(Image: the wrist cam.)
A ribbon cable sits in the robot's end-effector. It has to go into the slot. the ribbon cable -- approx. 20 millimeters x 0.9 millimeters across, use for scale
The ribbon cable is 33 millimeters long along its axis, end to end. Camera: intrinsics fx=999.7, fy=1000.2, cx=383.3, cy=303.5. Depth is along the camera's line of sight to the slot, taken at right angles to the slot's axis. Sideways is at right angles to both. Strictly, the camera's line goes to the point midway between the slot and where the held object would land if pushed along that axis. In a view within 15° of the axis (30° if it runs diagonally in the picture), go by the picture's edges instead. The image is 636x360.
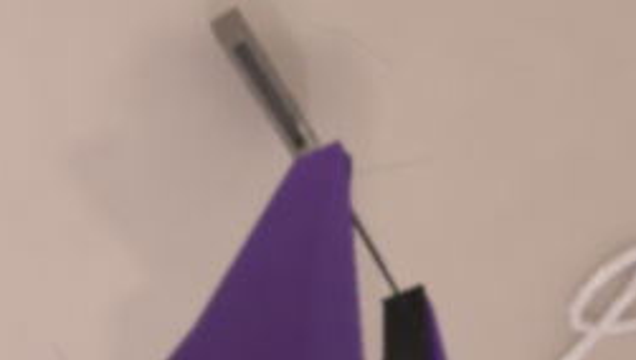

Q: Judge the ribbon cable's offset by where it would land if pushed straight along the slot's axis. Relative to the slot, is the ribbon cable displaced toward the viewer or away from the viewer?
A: Away from the viewer
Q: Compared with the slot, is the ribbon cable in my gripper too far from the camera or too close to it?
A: It's too far from the camera.
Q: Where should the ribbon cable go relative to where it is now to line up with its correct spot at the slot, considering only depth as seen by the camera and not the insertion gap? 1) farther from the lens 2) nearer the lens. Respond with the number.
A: 2
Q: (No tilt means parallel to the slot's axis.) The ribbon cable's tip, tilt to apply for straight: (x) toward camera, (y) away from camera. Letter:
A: x
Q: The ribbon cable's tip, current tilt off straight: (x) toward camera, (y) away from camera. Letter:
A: y
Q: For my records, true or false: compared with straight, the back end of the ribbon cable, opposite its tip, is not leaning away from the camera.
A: True
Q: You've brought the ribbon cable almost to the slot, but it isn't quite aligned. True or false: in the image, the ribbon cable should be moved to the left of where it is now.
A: True
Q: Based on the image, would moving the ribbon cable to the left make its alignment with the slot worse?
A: No
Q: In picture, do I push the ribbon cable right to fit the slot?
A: No
